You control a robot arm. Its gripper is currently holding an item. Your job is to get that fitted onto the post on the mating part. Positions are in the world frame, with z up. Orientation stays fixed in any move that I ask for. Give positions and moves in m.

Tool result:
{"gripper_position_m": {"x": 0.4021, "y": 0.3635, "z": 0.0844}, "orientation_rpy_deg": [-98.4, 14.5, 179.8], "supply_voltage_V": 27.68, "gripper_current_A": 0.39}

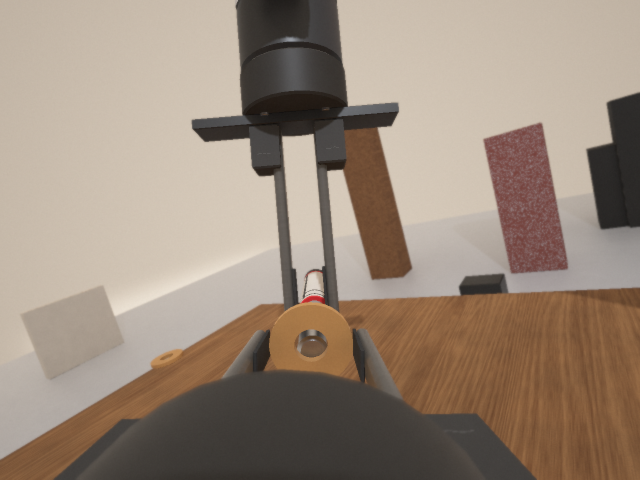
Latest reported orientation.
[-98.4, 14.5, 179.8]
